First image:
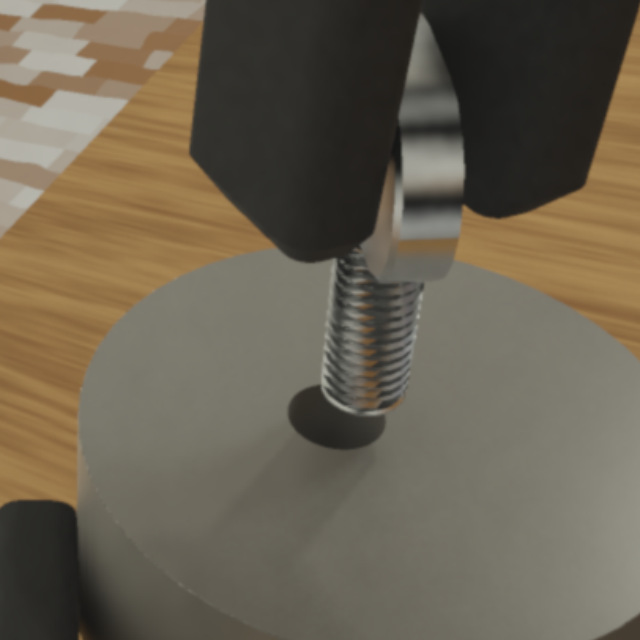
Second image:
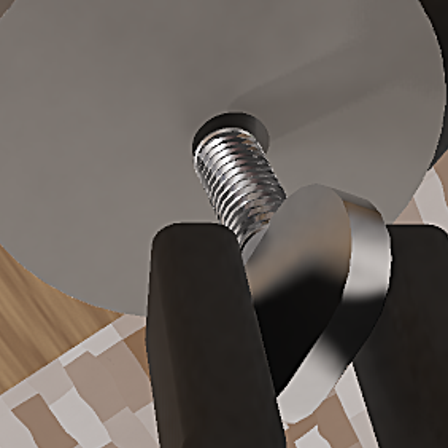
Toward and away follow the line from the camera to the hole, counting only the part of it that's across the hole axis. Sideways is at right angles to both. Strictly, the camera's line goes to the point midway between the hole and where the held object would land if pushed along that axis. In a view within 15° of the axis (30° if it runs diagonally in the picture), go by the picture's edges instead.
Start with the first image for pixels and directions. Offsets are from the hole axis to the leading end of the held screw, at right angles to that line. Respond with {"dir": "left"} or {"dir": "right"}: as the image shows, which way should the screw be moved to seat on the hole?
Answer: {"dir": "left"}

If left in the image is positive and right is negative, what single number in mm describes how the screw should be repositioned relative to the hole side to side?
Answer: +1 mm

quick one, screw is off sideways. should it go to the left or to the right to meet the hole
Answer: to the left

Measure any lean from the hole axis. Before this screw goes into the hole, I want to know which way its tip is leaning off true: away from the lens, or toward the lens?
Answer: Away from the lens

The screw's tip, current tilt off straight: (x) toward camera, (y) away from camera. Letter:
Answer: y

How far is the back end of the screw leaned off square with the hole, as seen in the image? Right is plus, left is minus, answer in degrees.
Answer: -2°
